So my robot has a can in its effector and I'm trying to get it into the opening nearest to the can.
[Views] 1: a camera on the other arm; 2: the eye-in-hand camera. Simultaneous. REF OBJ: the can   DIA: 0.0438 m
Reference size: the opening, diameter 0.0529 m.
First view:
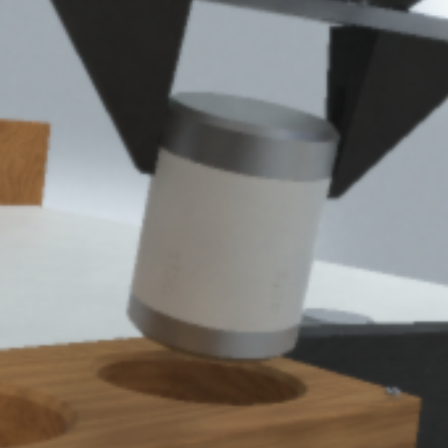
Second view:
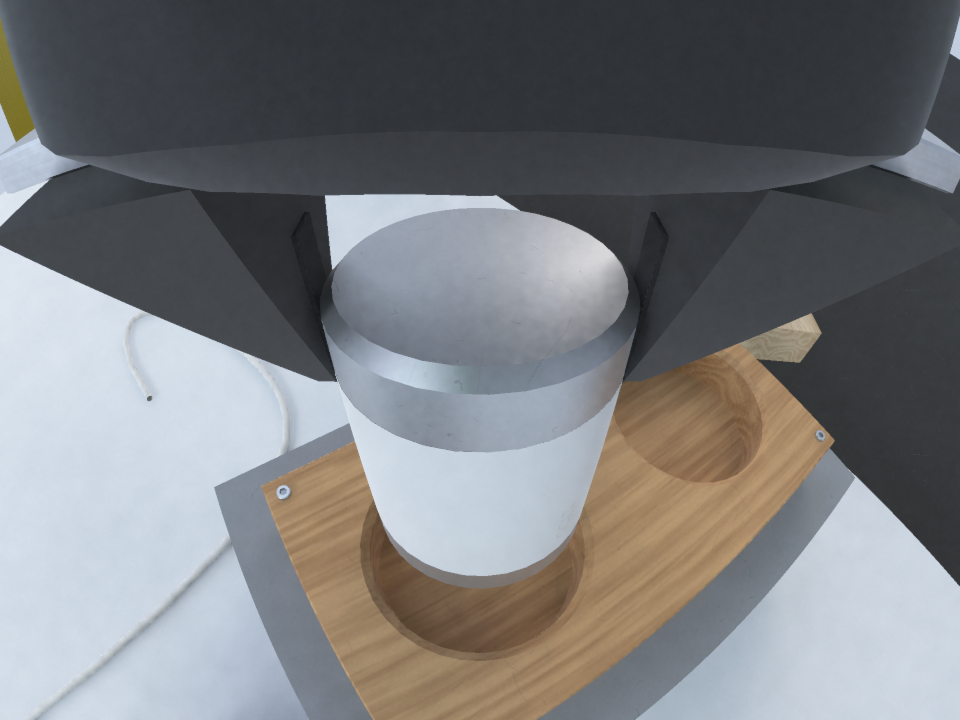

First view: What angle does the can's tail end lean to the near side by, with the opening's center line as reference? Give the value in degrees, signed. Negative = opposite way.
9
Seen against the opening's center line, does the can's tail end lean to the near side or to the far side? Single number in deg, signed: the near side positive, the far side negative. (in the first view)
9
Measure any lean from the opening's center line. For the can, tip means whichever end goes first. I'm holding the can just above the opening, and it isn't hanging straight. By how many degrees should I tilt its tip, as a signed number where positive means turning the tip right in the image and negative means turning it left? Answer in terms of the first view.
4°
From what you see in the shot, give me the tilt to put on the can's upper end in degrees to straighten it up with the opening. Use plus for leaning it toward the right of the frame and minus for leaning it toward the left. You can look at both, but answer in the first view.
-4°
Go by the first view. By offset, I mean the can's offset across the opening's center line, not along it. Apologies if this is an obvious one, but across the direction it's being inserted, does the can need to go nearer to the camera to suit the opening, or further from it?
further
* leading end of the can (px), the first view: [210, 331]
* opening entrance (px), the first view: [198, 375]
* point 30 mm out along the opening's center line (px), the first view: [212, 262]
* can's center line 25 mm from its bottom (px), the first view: [228, 238]
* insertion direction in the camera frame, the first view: [-0.12, 0.99, 0.06]
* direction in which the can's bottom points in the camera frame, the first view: [-0.19, 0.96, 0.21]
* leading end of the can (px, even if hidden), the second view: [480, 499]
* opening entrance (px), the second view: [478, 543]
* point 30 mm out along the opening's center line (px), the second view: [482, 497]
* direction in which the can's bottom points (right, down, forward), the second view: [0.00, 0.75, 0.67]
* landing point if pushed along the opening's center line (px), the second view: [478, 518]
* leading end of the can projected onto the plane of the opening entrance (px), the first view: [204, 381]
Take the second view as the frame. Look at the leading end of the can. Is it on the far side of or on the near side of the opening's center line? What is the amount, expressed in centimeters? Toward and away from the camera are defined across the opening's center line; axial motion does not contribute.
far side, 0.64 cm
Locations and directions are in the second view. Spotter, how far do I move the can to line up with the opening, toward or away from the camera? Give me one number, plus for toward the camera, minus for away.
+6.4 mm
